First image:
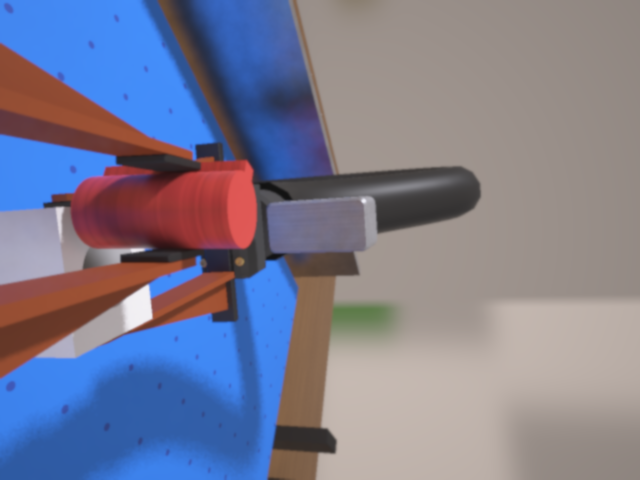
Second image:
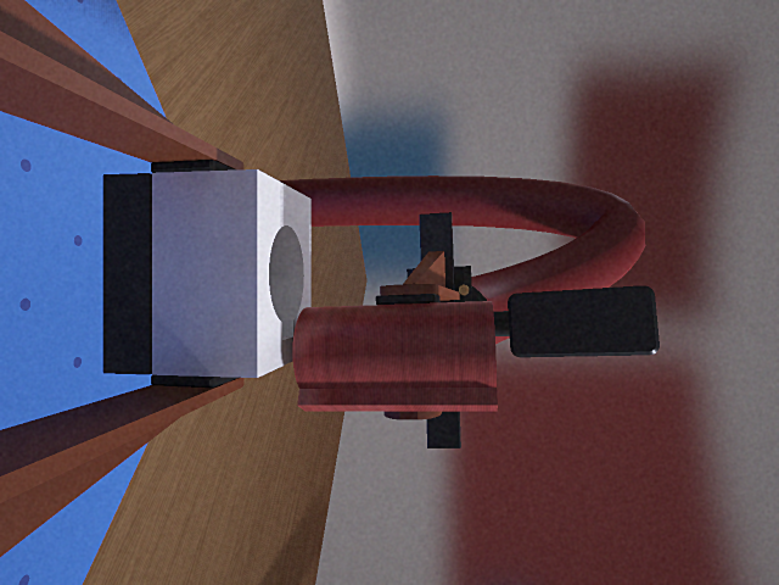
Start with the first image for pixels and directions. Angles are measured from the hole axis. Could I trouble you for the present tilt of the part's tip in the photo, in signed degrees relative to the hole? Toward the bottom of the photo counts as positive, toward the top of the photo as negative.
-2.3°
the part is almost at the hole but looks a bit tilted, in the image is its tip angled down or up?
its tip is angled up.
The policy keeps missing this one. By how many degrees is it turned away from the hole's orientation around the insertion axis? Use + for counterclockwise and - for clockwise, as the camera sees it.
-27.9°
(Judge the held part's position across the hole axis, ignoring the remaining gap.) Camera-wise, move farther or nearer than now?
Farther
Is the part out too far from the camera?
No
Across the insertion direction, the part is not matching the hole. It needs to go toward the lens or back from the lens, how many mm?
Back from the lens, 7.0 mm.
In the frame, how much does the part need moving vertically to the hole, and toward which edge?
17.1 mm, toward the bottom edge
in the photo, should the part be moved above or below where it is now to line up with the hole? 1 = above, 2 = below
2
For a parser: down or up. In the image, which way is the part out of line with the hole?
up
